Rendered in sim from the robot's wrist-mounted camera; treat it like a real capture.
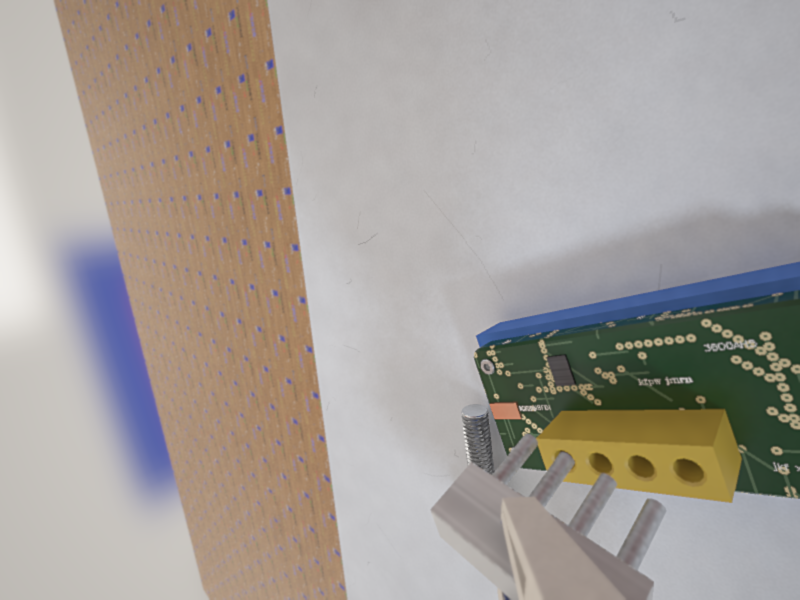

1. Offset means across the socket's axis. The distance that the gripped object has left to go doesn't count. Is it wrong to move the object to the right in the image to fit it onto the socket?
No

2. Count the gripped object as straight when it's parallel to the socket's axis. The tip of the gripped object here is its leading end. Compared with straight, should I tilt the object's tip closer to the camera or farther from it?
Farther from the camera.

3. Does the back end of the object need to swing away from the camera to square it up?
No

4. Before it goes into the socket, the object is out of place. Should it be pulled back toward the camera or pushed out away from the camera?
Pushed out

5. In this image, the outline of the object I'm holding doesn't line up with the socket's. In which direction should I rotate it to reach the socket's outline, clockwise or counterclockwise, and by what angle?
Counterclockwise, 24.1°.

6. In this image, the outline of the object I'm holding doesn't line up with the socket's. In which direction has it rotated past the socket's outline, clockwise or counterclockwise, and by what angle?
Clockwise, 24.1°.
